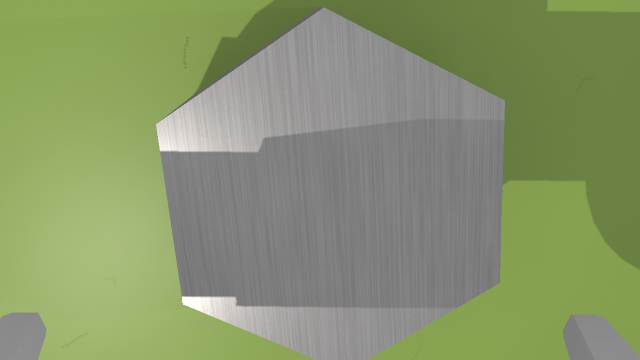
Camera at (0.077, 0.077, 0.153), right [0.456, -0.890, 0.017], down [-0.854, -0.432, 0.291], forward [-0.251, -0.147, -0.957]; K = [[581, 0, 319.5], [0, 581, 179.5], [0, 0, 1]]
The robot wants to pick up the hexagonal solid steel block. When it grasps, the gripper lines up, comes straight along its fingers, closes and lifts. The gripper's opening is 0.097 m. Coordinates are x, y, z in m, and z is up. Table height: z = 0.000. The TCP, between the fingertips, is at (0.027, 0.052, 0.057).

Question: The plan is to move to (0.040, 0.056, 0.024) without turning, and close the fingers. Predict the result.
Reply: It's held firmly, and lifts cleanly.

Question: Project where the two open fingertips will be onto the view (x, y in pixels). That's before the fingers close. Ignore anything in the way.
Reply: (110, 193) and (525, 197)
